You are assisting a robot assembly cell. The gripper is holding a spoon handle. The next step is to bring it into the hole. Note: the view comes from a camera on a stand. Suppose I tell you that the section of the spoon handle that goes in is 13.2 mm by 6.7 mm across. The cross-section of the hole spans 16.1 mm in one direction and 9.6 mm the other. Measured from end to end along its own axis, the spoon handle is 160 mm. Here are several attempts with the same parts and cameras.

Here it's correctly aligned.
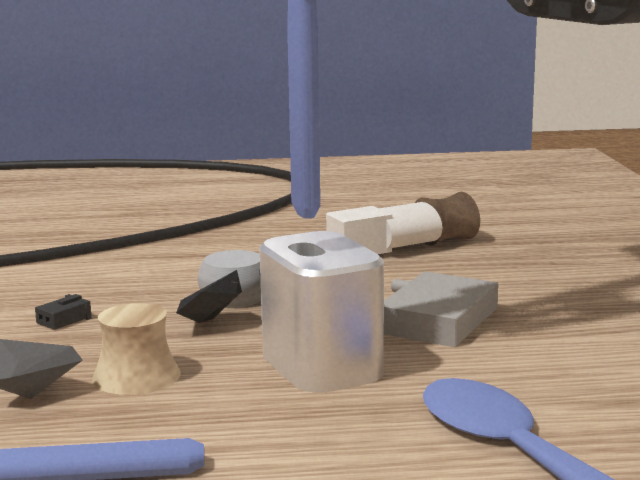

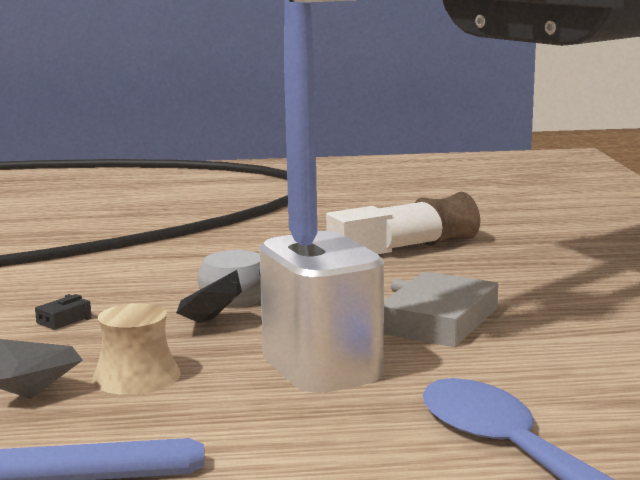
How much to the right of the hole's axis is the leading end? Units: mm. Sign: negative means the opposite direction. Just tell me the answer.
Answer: -1.1
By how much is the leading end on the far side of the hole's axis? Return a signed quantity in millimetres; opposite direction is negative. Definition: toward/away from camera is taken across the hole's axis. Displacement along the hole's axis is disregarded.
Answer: -0.6
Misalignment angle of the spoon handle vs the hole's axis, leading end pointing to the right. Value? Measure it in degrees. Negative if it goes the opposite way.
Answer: 0
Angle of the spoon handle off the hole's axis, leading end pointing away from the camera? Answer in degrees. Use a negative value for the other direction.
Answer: 0
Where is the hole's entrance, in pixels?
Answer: (306, 249)
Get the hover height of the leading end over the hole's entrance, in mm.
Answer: 2.7

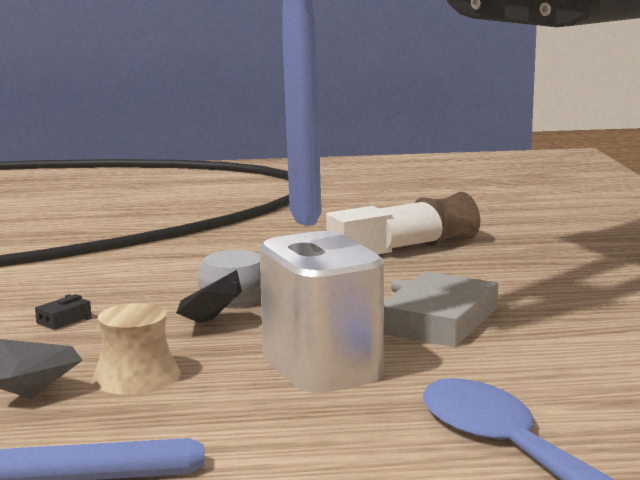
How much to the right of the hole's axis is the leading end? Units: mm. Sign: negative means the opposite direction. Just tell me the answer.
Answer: -0.1
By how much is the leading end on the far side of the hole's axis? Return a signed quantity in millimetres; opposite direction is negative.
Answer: 1.9
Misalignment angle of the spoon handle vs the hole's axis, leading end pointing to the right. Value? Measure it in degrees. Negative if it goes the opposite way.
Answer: 1
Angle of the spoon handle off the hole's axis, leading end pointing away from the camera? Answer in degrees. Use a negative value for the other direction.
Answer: -2
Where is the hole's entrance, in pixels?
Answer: (306, 249)
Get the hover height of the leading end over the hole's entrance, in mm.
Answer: 8.3

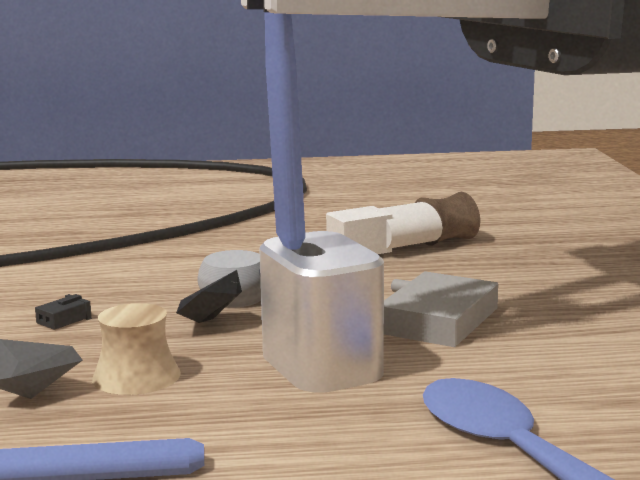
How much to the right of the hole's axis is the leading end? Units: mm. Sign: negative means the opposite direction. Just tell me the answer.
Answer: -5.0
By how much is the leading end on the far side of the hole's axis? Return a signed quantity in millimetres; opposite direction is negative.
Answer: 3.1
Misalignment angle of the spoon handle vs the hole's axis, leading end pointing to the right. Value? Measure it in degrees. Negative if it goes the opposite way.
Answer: 2
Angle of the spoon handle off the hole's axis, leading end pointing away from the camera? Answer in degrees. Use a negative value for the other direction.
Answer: 3
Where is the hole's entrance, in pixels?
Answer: (306, 249)
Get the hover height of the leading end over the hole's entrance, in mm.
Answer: 0.3

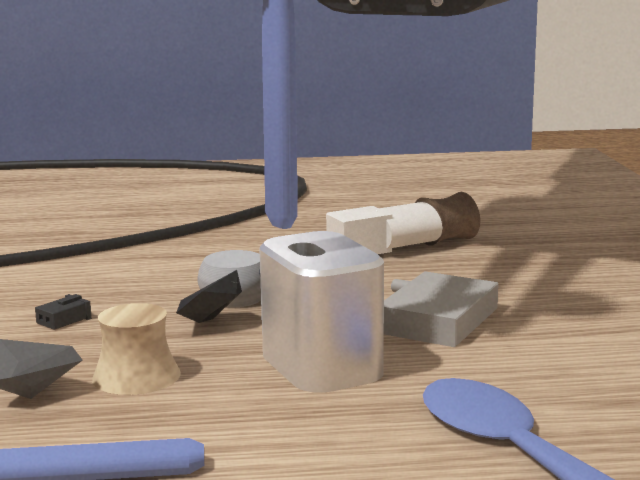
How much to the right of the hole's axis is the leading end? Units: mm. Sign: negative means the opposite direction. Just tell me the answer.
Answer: -8.0
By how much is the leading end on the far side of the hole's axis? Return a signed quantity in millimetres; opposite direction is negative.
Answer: -3.4
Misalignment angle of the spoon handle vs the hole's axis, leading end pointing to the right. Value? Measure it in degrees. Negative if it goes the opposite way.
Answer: -1
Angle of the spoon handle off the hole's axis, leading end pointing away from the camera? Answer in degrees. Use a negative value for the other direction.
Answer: -1
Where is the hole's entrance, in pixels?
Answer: (306, 249)
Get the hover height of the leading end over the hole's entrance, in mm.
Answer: 9.1

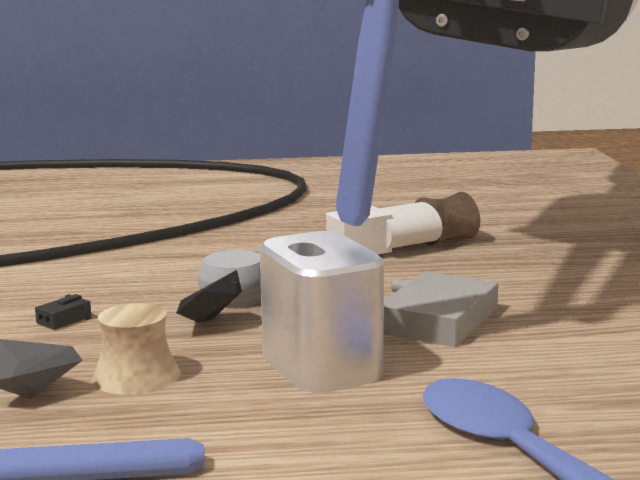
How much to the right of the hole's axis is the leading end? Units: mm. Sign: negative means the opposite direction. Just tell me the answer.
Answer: 14.7
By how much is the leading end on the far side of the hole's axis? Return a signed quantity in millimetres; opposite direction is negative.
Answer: 7.9
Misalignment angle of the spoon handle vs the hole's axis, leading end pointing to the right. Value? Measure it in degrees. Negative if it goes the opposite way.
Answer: -8
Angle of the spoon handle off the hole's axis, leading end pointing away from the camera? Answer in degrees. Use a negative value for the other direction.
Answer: -1
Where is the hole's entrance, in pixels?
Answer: (306, 249)
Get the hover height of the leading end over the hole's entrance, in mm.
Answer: 6.6

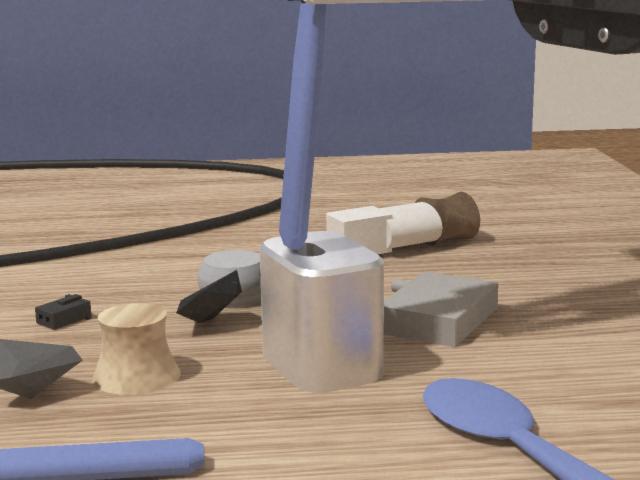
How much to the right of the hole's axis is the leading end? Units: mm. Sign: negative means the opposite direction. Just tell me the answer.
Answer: -4.8
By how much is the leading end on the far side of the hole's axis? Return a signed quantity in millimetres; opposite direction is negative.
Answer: -2.1
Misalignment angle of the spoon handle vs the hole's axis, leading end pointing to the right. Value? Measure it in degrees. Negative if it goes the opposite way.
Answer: -6
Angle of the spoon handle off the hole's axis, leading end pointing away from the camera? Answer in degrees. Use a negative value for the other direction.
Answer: -3
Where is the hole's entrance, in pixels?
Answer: (306, 249)
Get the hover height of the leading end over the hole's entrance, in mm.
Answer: 1.8

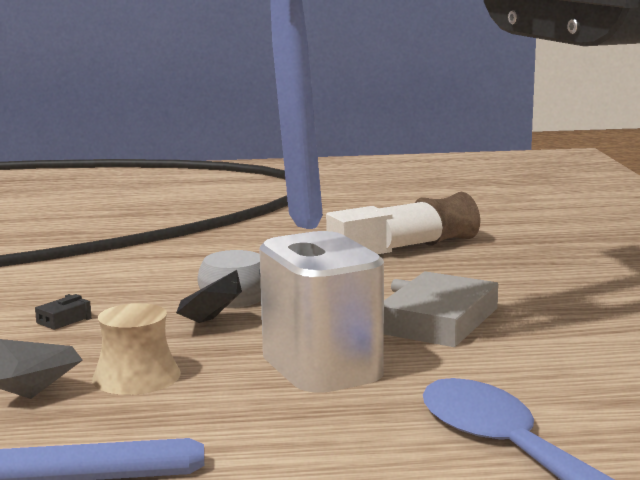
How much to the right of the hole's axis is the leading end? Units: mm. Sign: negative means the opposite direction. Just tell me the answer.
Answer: 0.2
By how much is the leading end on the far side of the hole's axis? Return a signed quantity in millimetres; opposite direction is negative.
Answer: -0.5
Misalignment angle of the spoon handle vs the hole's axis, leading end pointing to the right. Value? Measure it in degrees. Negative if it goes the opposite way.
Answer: 4
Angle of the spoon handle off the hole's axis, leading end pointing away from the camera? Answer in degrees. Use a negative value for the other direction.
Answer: 1
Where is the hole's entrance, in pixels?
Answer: (306, 249)
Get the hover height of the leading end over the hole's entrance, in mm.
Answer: 8.0
